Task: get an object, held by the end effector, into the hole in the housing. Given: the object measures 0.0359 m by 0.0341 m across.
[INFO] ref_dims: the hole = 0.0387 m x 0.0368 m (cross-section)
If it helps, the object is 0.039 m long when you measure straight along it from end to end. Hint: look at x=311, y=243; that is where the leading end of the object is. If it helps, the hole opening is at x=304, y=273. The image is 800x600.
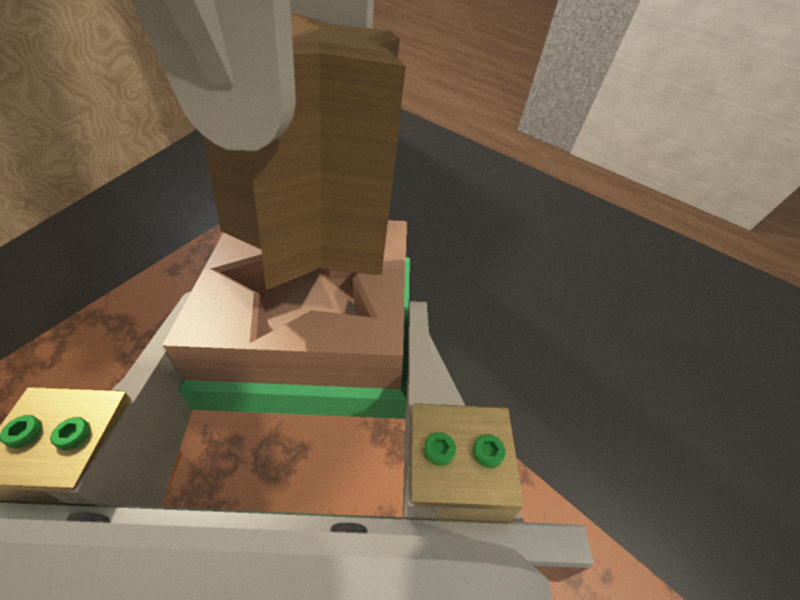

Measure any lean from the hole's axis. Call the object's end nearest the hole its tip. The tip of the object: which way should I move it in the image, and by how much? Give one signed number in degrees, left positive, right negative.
-6°
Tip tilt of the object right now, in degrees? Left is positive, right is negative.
+6°
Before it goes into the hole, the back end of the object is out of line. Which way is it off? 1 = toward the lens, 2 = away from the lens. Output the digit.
2
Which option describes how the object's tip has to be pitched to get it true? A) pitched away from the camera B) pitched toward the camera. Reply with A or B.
A
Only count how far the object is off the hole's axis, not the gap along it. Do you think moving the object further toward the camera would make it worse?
Yes
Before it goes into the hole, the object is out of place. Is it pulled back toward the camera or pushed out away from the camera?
Pulled back
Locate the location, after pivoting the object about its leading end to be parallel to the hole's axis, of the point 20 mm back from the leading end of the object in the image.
x=297, y=156
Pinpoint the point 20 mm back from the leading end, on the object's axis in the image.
x=309, y=152
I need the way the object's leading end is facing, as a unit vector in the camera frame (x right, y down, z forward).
[-0.12, 0.75, 0.65]
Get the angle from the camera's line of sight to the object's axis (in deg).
56
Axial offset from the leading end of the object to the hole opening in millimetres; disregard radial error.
9.0 mm
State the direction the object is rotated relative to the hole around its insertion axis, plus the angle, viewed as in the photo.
counterclockwise, 3°
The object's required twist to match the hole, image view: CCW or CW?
CW
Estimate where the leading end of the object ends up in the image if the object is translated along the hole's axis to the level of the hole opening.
x=316, y=273
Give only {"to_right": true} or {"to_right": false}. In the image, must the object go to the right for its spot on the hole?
{"to_right": false}
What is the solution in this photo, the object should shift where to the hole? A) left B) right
A
